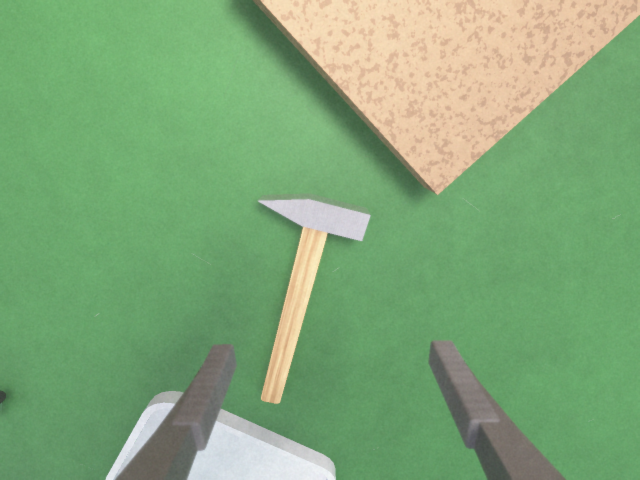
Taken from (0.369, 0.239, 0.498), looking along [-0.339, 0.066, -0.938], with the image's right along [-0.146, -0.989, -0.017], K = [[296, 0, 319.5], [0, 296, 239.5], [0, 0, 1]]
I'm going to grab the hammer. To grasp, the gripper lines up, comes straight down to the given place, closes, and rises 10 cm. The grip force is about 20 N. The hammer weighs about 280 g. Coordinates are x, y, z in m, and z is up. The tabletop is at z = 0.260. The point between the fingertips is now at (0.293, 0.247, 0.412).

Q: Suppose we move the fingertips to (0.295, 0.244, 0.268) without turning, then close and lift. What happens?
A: It's held firmly, and lifts cleanly.

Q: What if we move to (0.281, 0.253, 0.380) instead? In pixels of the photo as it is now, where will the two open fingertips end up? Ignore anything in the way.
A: (248, 330) and (394, 327)

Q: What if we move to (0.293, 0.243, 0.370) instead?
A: (266, 295) and (408, 292)

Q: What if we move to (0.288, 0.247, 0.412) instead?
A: (239, 367) and (429, 364)

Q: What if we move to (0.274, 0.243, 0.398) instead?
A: (263, 367) and (427, 364)
